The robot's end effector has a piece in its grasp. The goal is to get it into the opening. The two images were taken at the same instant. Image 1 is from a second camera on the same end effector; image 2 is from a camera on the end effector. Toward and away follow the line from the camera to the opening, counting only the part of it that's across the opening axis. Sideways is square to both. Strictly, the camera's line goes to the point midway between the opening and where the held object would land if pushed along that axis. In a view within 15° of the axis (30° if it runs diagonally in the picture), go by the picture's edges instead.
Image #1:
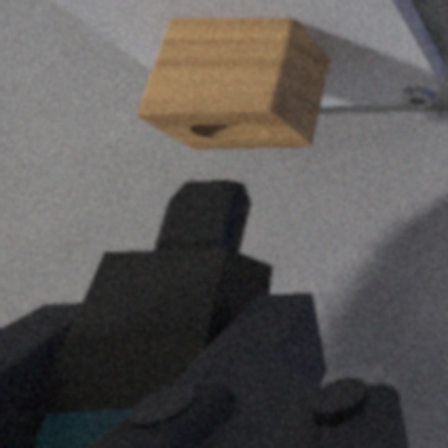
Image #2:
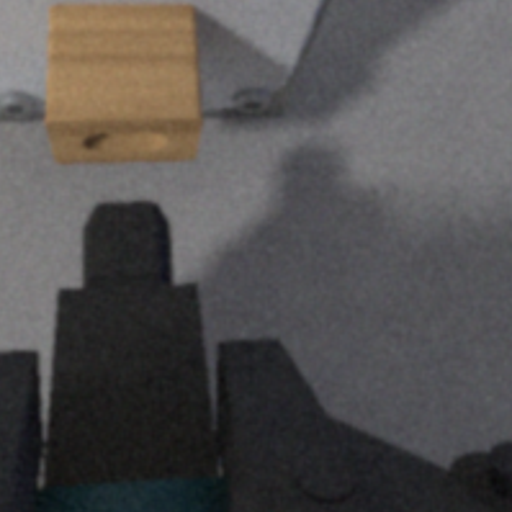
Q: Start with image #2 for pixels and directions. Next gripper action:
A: It's lined up and straight, so slide it straight in.
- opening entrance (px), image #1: (230, 131)
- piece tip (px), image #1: (215, 184)
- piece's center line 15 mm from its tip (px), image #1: (184, 298)
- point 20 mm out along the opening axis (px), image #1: (190, 275)
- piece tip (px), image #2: (126, 206)
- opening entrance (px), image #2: (125, 142)
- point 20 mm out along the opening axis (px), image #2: (128, 317)
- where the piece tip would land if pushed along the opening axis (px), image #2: (125, 142)
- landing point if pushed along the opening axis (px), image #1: (230, 131)
